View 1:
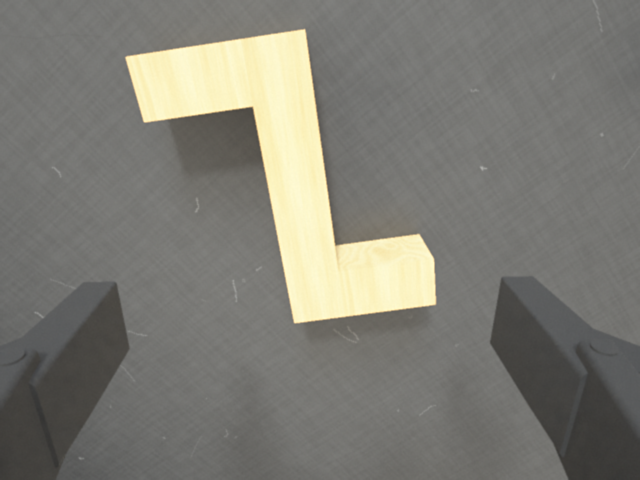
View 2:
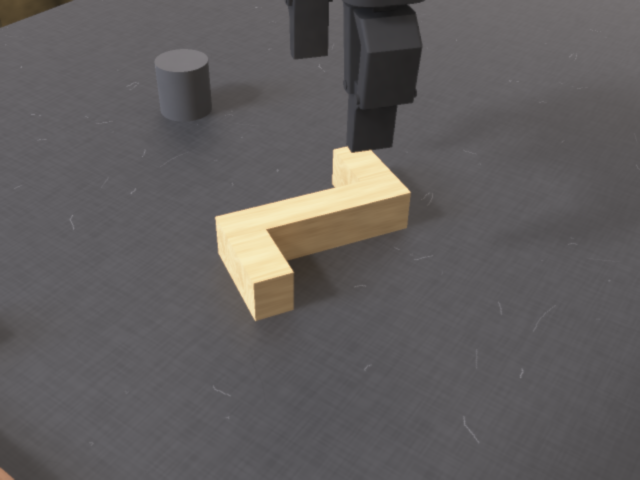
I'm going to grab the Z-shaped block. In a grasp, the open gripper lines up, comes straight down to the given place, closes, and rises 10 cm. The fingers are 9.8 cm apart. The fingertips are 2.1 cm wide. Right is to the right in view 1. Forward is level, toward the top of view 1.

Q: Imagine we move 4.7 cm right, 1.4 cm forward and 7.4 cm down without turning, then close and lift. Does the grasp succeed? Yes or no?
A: No

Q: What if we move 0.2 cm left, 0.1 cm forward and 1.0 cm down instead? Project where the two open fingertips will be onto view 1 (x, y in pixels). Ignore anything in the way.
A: (130, 295) and (476, 290)

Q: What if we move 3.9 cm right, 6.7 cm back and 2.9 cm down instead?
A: (284, 425) and (540, 420)

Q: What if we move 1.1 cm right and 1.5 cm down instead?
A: (180, 288) and (512, 283)

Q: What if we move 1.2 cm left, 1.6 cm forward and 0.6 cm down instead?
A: (76, 253) and (452, 249)

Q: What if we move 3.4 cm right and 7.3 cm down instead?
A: (273, 218) and (509, 216)

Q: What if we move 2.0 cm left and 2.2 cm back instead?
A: (63, 386) and (412, 380)

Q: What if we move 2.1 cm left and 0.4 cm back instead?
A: (46, 331) and (416, 325)
